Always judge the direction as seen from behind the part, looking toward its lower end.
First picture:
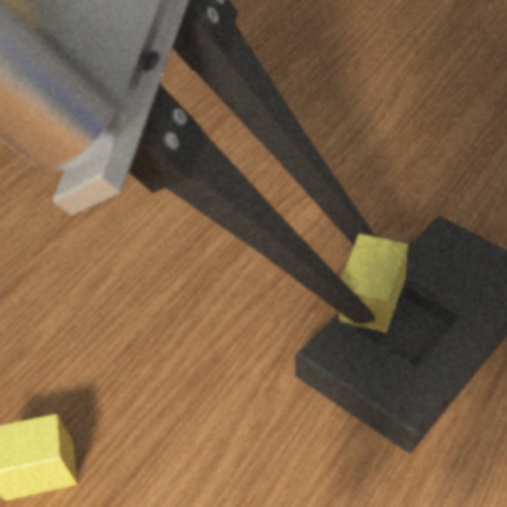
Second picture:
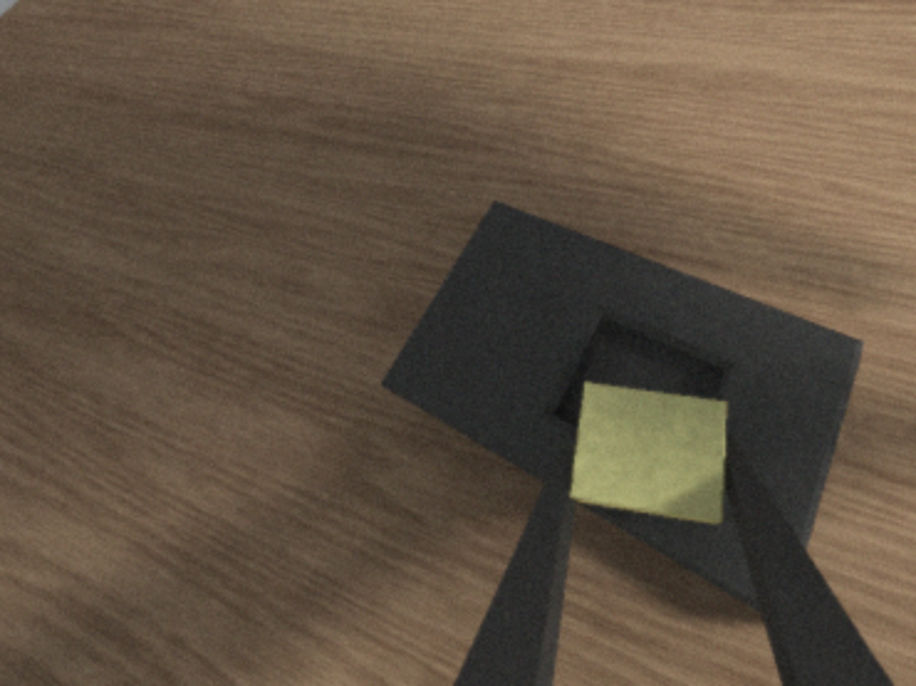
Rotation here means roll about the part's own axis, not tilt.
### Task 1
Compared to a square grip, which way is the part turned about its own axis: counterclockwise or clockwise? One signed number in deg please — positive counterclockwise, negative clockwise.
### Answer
-11
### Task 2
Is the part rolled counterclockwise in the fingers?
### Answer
No
